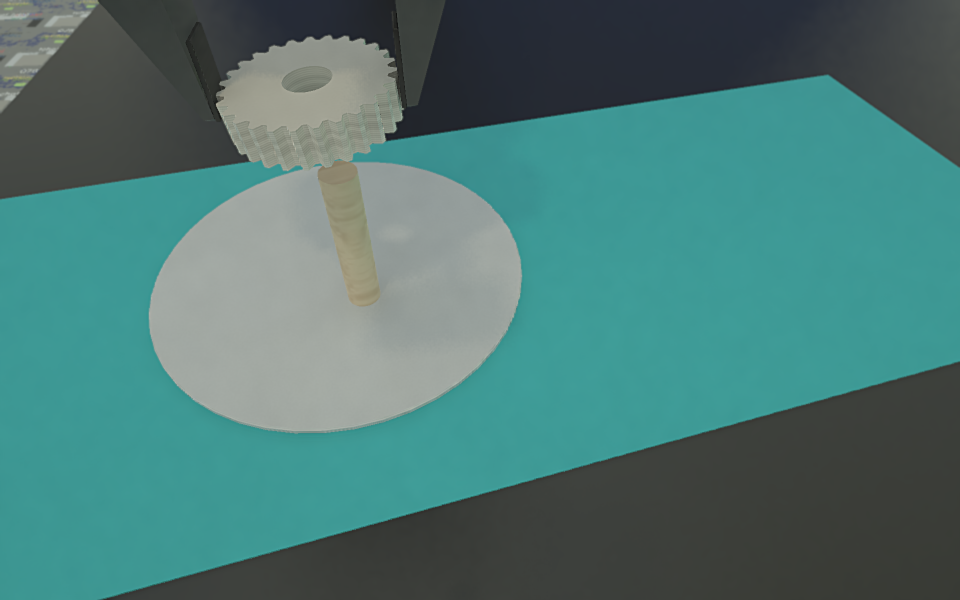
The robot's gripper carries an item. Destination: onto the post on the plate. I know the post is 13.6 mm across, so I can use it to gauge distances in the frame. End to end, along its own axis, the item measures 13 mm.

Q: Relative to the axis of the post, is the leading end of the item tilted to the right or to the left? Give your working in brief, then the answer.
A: Leading end at [319, 117]
10 mm back along its center line: [309, 87]
If it were straight, that would be at [312, 87]
The difference has a component of 2.5 px to the left
At about 3.43 px/mm, that's 2.5 / 3.43 = 0.7 mm
Its back end leans asin(0.7 / 10) = 4° that way, so its leading end points to the right
Answer: Right

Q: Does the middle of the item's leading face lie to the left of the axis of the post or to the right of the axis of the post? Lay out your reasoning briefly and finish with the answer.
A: Leading end at [319, 117], post at [337, 172]
Gap along the axis ≈ 20.8 mm
Pushed straight on, it lands at [331, 172]
Its miss has a component of 5.5 px to the left
Scale that way ≈ 3.0 px/mm
Offset = 5.5 / 3.0 = 1.8 mm
Answer: Left

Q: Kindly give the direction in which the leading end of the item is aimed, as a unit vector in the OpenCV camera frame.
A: [0.06, 0.63, 0.77]

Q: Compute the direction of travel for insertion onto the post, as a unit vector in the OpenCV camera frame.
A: [-0.01, 0.66, 0.75]
